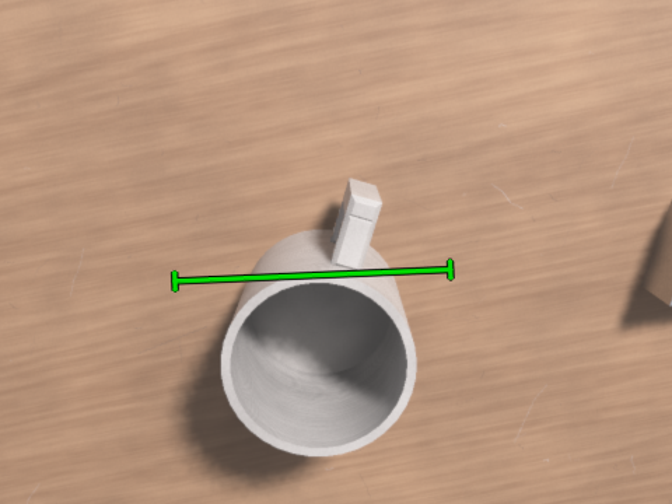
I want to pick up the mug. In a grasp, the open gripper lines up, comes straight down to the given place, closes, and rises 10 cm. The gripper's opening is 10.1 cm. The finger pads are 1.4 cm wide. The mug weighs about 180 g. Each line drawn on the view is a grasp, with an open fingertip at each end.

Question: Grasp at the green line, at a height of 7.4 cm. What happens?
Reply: It slips out as the fingers close.
